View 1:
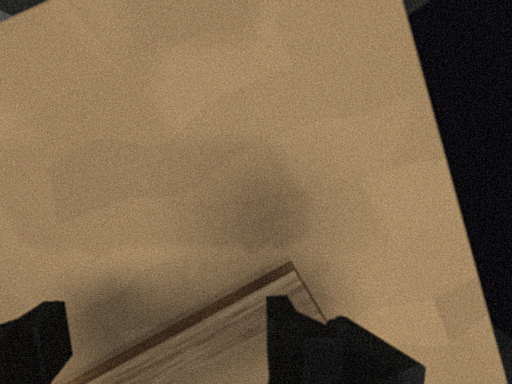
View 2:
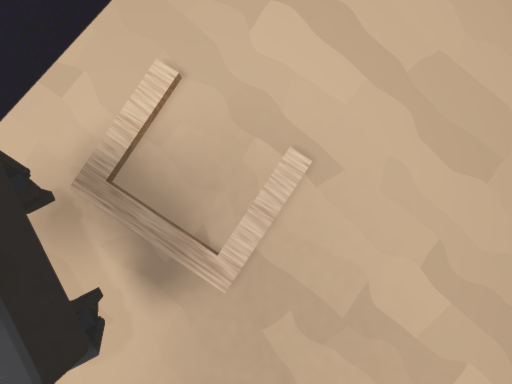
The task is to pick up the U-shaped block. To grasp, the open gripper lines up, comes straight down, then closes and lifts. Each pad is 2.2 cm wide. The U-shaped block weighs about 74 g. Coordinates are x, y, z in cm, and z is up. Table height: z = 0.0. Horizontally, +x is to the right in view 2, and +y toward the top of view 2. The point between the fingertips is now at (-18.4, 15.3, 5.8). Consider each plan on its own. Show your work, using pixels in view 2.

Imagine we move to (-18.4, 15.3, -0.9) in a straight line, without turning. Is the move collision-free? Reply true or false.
Path of the gripper's tip: (64, 250) to (105, 239)
Height above the table: 5.8 cm to -0.9 cm
After 4.5 cm, a finger hits the U-shaped block at (86, 200).
Answer: false

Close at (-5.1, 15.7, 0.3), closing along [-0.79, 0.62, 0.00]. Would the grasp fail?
Open fingertips: (213, 211) and (275, 259)
Their height above the table: 0.3 cm
Way in: clear.
The fingers overlap it by 1.0 cm from their tips.
Width at the pads: 2.4 cm
Once gripped, the pads press on it head-on.
Weight: about 74 g
Center of mass: (181, 191), 7.2 cm horizontally from the middle of where it's gripped
The pads can hold that.
Answer: No

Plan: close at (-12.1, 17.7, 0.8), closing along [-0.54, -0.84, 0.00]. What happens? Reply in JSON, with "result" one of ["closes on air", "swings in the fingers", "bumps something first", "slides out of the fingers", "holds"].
Open fingertips: (144, 248) and (188, 180)
Their height above the table: 0.8 cm
Way in: clear.
The fingers overlap it by 0.5 cm from their tips.
Width at the pads: 2.3 cm
Once gripped, the pads press on it head-on.
Weight: about 74 g
Center of mass: (181, 191), 4.2 cm horizontally from the middle of where it's gripped
The pads can hold that.
Answer: {"result": "holds"}

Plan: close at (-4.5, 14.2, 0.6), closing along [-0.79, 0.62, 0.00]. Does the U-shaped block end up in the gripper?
Open fingertips: (219, 228) and (282, 277)
Their height above the table: 0.6 cm
Way in: clear.
The fingers overlap it by 0.7 cm from their tips.
Width at the pads: 2.5 cm
Once gripped, the pads press on it head-on.
Weight: about 74 g
Center of mass: (181, 191), 7.2 cm horizontally from the middle of where it's gripped
The pads can hold that.
Answer: Yes.

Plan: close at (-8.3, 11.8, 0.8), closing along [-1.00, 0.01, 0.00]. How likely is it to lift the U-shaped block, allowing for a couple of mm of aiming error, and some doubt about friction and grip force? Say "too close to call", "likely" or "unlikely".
Open fingertips: (168, 279) and (249, 280)
Their height above the table: 0.8 cm
Way in: clear.
The fingers overlap it by 0.5 cm from their tips.
They only catch its edge, so the first finger pushes it aside.
Answer: unlikely

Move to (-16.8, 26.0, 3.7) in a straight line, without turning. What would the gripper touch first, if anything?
Path of the gripper's tip: (64, 250) to (99, 114)
Height above the table: 5.8 cm to 3.7 cm
Nothing is in the way.
Answer: Nothing
